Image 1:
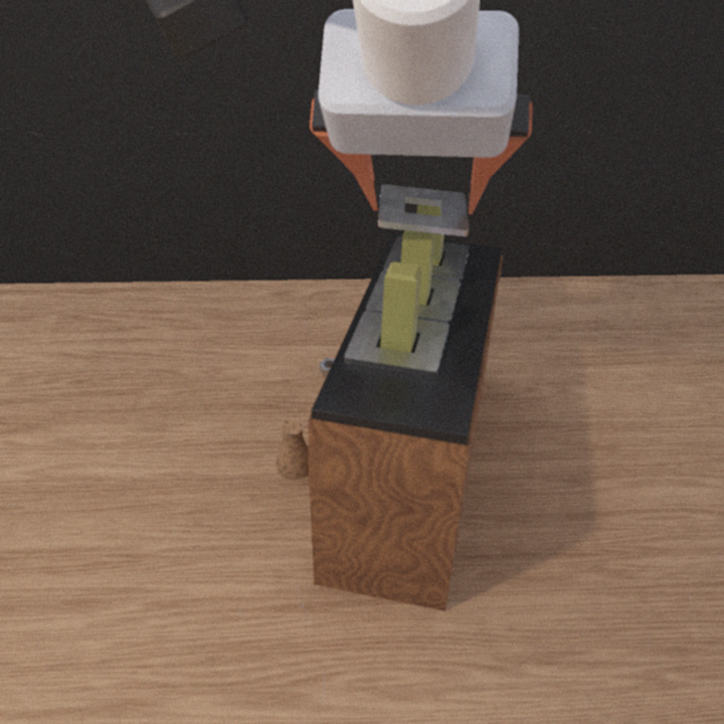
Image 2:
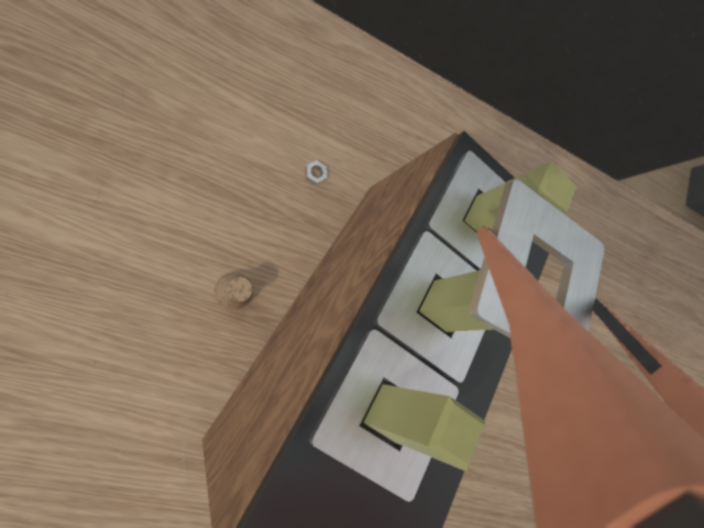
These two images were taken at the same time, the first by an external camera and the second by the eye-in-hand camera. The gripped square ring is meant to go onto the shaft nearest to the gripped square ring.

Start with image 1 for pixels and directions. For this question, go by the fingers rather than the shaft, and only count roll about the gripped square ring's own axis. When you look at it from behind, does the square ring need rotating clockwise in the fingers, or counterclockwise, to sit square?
clockwise
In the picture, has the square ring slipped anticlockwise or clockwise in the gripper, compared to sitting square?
anticlockwise
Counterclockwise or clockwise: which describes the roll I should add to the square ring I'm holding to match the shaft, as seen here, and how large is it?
Clockwise, 10°.
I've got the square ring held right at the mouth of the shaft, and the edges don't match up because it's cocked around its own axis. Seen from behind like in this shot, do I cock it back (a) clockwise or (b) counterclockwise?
a
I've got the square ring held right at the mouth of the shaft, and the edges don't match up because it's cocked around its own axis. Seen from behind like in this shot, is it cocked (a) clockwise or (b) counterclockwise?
b
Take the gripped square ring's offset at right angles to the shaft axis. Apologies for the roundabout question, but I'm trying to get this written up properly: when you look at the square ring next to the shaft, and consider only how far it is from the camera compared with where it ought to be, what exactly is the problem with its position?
It's too far from the camera
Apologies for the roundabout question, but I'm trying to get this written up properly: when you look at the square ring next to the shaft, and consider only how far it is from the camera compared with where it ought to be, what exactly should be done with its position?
Move it closer to the camera
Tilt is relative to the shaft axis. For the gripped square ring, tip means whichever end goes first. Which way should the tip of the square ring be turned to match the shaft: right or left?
Right
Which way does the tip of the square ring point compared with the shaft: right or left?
Left
